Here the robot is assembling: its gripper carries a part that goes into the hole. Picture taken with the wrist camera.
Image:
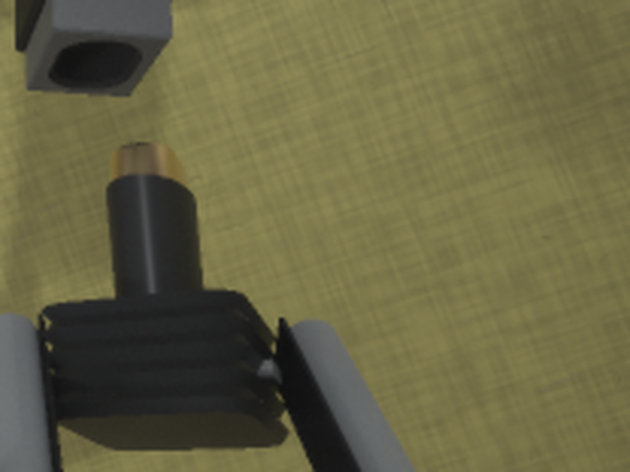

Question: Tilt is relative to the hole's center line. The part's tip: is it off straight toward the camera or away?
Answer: Away, by 5°.
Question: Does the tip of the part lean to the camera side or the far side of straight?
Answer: It leans to the far side, by 5°.
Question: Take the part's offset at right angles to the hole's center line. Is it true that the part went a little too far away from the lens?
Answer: Yes
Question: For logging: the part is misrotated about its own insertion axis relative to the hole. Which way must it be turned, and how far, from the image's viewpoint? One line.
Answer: clockwise 30 degrees
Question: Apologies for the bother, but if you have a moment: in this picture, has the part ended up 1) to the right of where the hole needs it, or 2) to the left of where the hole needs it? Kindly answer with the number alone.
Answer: 1
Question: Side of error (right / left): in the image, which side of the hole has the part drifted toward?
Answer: Right
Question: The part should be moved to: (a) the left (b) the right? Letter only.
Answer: a
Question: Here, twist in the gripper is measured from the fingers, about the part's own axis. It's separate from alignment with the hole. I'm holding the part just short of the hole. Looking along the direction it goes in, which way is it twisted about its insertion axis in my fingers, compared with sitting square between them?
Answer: Counterclockwise
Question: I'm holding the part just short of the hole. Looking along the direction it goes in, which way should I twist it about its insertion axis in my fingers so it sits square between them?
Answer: Clockwise
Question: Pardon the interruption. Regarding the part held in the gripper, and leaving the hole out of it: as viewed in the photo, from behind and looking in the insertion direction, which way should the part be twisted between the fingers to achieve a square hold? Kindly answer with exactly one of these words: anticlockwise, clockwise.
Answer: clockwise
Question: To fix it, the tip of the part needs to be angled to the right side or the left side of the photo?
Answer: It needs to be angled to the right side.
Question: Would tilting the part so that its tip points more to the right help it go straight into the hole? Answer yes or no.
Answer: yes
